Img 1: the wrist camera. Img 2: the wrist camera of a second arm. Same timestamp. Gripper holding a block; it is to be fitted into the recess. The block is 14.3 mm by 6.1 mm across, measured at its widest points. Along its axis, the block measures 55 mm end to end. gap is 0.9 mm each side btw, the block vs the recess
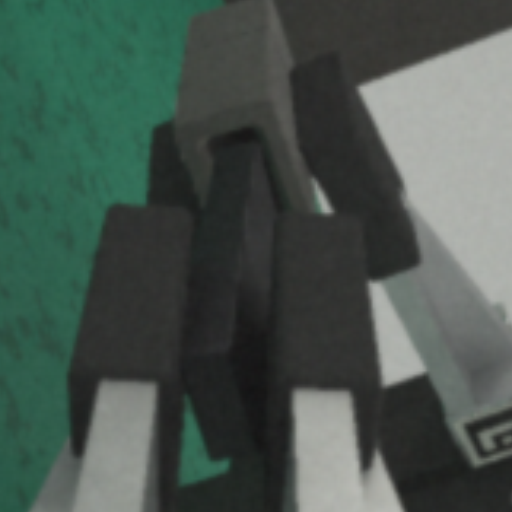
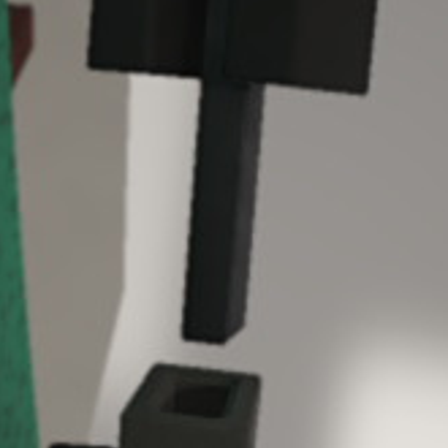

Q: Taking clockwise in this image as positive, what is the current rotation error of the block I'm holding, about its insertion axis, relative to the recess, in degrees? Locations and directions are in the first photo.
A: +4.3°
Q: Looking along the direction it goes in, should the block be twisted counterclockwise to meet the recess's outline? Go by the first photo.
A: Yes.
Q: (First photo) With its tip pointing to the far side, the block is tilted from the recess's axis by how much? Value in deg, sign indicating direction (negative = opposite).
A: +4.5
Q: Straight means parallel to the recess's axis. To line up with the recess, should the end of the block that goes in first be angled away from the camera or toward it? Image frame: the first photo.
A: toward
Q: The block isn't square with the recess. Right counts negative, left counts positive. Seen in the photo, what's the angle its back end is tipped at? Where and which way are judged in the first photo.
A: 2.7°
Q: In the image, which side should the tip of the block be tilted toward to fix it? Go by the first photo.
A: Left
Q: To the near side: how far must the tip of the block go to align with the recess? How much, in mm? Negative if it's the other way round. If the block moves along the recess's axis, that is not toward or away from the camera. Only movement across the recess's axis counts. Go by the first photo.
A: -2.7
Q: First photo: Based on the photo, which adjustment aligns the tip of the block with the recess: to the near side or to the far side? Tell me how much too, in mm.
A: Far side, 2.7 mm
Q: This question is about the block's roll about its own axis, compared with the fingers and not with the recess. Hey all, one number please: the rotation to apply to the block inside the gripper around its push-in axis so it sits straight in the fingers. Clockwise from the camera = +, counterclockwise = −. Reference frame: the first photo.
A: 16.5°
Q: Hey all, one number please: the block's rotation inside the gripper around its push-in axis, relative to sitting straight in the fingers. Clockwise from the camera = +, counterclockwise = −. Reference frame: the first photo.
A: -16.5°
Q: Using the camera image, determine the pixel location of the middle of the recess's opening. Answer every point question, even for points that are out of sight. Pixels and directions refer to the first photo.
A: [246, 181]
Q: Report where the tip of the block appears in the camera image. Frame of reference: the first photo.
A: [248, 188]
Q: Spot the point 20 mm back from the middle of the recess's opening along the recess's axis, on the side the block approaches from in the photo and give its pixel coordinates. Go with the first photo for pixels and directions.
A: [244, 251]
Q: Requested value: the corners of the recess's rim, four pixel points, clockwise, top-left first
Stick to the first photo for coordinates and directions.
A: [203, 143], [254, 128], [287, 218], [238, 232]
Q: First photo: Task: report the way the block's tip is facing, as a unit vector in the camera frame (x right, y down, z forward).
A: [0.05, -0.40, 0.92]
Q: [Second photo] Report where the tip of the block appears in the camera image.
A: [213, 336]
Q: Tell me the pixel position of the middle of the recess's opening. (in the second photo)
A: [196, 392]
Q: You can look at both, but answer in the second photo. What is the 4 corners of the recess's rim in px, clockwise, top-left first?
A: [176, 371], [232, 378], [219, 415], [156, 407]
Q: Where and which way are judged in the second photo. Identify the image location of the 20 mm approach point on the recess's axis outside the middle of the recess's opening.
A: [210, 240]
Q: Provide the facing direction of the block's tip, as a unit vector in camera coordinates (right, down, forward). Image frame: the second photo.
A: [-0.08, 0.96, 0.26]
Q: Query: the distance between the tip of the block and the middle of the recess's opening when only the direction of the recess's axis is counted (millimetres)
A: 7.2 mm
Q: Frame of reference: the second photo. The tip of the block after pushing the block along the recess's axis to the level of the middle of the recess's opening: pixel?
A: [209, 388]
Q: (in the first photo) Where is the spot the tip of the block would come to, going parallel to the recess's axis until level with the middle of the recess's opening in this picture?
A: [249, 165]
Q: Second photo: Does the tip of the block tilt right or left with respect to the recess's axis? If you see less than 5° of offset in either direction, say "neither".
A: neither
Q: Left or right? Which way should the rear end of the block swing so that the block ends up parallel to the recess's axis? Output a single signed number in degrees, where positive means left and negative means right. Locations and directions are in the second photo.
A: -0.5
